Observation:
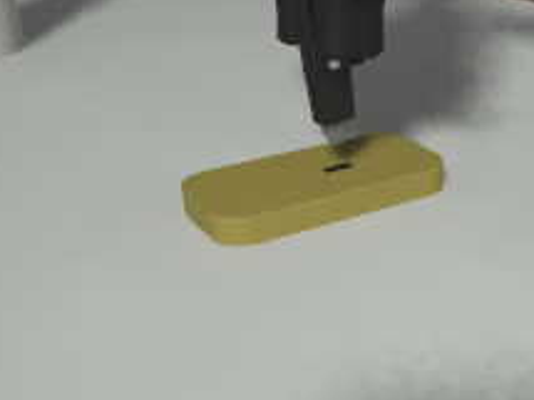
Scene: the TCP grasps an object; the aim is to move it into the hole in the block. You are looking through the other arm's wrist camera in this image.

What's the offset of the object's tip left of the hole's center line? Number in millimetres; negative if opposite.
-0.6
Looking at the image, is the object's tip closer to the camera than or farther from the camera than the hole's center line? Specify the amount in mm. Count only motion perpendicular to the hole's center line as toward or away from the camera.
Hard to tell from this view: somewhere between 7.0 mm closer and 3.0 mm farther. A closer look or another angle would help.
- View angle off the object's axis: 67.3°
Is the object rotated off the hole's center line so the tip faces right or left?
Right
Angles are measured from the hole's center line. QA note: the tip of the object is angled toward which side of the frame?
Right
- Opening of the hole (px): [337, 167]
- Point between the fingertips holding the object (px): [329, 48]
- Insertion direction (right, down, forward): [0.00, 0.90, 0.44]
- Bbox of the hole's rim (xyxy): [322, 163, 352, 172]
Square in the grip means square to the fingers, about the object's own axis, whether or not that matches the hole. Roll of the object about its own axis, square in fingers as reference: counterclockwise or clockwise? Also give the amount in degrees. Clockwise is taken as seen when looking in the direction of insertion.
Hard to tell from this view: somewhere between 24.0° clockwise and 15.0° counterclockwise. I'd look again from closer, or from another side.
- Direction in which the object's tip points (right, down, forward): [0.07, 0.87, 0.49]
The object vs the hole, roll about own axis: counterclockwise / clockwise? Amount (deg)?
Can't tell exactly from this view: somewhere between 2.0° clockwise and 37.0° counterclockwise. I'd look again from closer, or from another side.
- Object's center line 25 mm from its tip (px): [326, 67]
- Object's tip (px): [337, 142]
